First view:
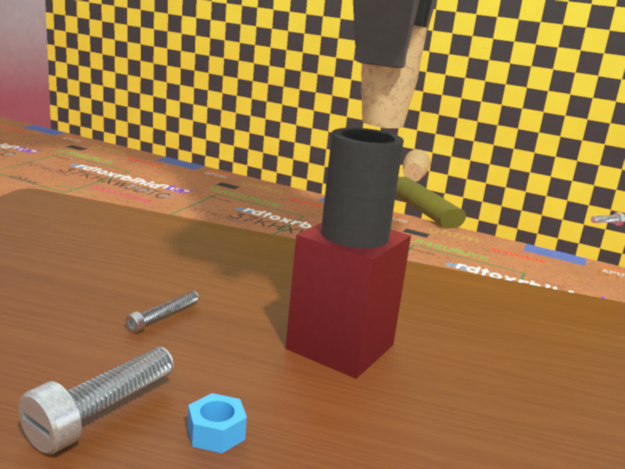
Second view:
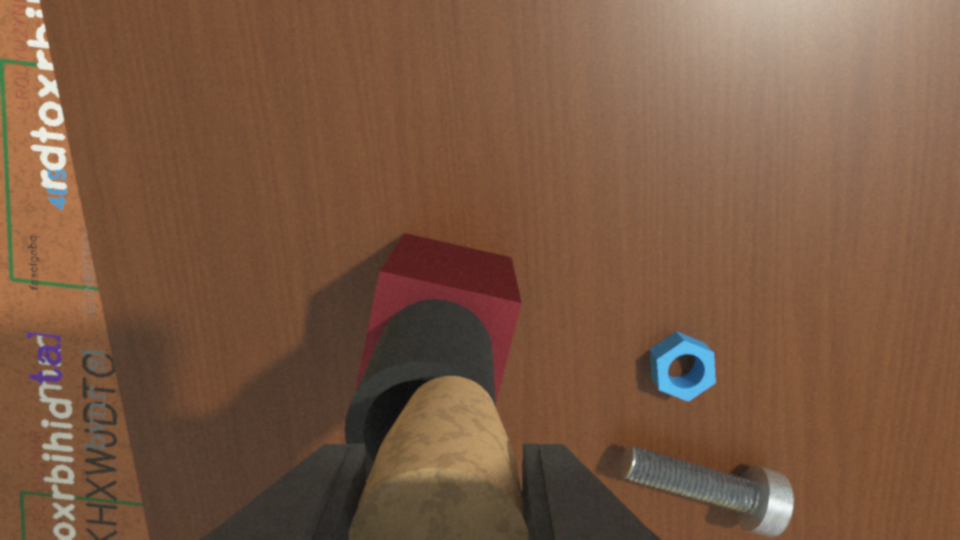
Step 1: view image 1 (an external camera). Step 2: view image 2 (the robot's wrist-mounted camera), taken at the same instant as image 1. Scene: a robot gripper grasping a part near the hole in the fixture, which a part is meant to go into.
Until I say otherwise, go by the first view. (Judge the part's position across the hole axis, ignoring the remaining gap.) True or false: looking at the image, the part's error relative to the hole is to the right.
True
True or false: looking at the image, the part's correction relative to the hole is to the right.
False
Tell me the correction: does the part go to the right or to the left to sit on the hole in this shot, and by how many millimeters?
To the left, 5.3 millimeters
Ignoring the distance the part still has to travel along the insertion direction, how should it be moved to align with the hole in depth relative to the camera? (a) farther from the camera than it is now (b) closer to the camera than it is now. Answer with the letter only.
a
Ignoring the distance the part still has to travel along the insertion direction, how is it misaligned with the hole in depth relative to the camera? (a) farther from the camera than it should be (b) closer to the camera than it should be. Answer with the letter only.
b
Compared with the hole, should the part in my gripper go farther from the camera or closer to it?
It should go farther from the camera.
